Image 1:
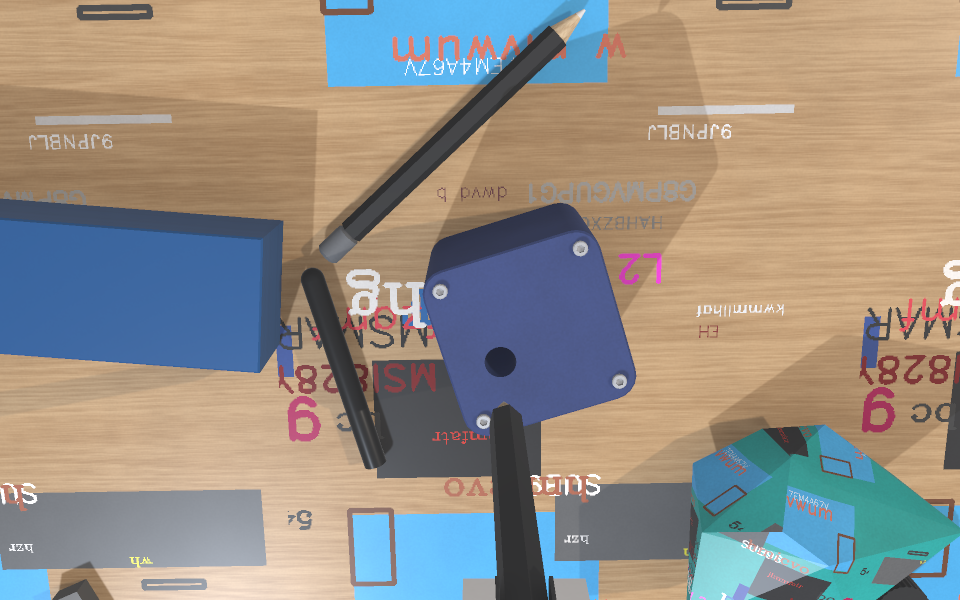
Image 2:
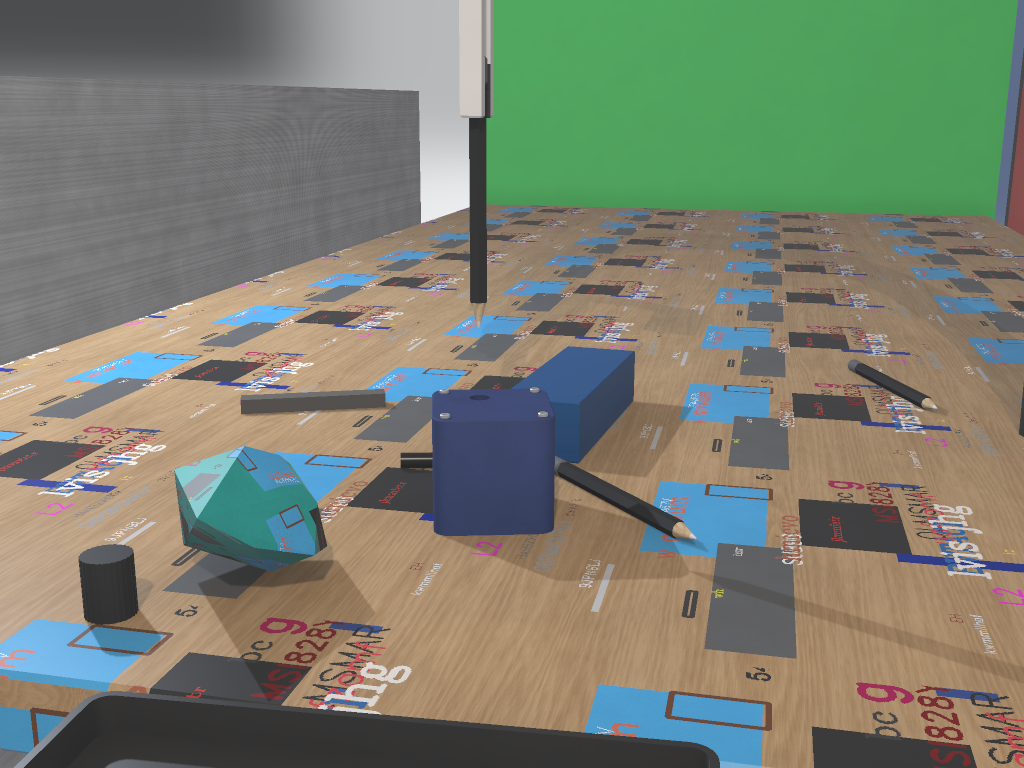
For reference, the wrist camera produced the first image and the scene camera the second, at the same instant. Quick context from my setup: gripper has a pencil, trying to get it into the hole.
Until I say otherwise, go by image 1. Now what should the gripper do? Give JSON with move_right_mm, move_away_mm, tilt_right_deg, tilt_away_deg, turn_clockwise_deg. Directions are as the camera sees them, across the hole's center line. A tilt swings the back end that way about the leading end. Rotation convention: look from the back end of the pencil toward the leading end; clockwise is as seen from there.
{"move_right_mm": 0.1, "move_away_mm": -0.4, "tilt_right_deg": 0, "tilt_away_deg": 0, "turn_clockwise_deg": 0}
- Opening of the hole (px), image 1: [500, 362]
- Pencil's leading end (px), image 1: [503, 403]
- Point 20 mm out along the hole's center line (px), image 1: [502, 385]
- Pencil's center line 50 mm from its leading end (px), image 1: [512, 490]
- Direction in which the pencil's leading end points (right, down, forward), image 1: [-0.01, -0.24, 0.97]
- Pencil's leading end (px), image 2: [478, 327]
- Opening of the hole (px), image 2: [479, 397]
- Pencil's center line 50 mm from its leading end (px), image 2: [478, 212]
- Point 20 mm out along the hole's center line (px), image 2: [479, 353]
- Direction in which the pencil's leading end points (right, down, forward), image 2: [0.00, 0.97, 0.25]
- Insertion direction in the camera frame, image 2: [0.00, 0.97, 0.24]
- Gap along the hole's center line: 32 mm
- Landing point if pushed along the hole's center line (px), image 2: [478, 397]
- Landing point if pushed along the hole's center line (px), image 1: [500, 363]
